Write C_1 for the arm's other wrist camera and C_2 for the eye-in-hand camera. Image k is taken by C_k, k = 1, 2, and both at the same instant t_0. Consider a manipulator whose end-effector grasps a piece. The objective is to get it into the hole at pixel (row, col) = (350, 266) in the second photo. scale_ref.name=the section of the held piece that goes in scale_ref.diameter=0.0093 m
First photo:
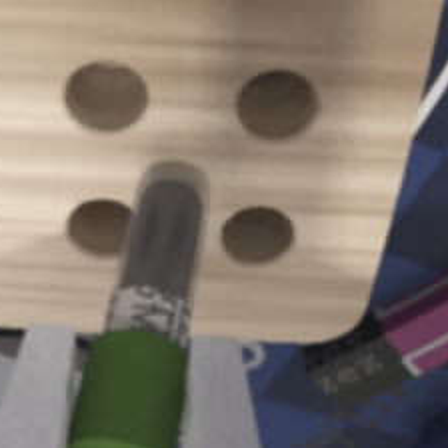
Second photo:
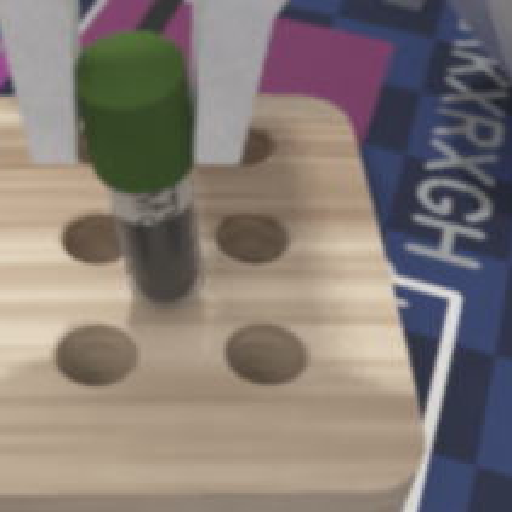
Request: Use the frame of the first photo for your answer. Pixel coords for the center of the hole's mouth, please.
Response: (257, 237)

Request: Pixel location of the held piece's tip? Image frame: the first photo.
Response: (173, 194)

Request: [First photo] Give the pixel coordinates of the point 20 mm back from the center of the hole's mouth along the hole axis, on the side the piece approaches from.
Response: (267, 349)

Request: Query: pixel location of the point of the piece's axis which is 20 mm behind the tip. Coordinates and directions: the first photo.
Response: (146, 327)

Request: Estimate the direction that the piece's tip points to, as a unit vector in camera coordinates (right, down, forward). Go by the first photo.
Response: [0.22, -0.70, 0.69]

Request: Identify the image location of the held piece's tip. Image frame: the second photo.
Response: (167, 282)

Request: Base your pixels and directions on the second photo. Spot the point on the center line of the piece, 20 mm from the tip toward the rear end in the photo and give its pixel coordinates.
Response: (148, 179)

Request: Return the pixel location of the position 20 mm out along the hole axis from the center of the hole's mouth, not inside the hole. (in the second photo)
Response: (283, 230)

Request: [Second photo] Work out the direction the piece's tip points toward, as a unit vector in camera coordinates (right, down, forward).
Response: [0.13, 0.44, 0.89]

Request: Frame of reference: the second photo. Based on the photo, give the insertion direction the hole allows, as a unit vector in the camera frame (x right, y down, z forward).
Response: [0.00, 0.59, 0.81]

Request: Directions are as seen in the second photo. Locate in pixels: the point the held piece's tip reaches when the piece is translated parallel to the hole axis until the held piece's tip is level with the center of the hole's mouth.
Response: (166, 298)

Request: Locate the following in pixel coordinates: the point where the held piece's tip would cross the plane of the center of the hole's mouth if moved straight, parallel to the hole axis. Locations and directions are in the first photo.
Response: (173, 181)

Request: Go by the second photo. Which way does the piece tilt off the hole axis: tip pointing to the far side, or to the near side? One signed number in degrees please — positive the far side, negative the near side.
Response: 10

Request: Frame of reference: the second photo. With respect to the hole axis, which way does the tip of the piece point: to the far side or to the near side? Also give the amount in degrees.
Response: 10° to the far side

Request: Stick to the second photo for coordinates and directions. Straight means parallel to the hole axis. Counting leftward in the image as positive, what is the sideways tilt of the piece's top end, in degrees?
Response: 6°

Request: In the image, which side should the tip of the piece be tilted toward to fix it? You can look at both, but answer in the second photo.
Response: Left

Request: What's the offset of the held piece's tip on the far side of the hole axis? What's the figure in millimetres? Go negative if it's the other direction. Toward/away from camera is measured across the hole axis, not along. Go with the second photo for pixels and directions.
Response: 7

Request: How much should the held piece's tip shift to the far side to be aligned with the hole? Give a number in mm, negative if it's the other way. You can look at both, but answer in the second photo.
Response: -7
